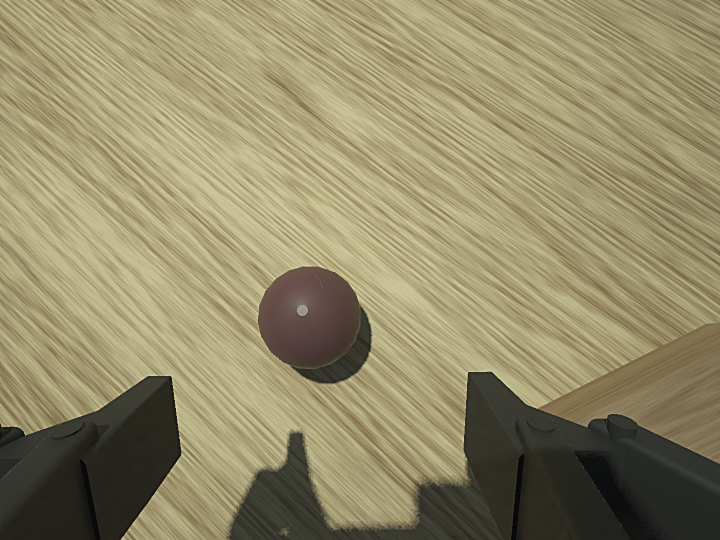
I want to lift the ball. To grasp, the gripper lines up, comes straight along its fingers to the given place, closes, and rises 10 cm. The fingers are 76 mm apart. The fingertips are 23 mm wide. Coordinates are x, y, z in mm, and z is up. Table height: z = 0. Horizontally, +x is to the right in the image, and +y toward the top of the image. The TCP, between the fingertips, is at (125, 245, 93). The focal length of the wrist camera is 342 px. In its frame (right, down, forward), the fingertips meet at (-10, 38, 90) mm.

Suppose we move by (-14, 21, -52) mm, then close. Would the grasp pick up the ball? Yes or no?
No

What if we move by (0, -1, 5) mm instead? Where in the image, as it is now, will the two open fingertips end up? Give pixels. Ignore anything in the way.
(165, 426) and (472, 421)

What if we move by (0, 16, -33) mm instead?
(228, 354) and (435, 352)

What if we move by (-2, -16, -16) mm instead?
(193, 462) and (447, 458)

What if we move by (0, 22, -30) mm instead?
(227, 336) and (436, 334)

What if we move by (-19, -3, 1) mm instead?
(100, 428) and (394, 424)

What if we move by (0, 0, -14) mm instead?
(200, 406) and (451, 403)

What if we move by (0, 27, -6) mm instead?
(198, 314) and (453, 311)
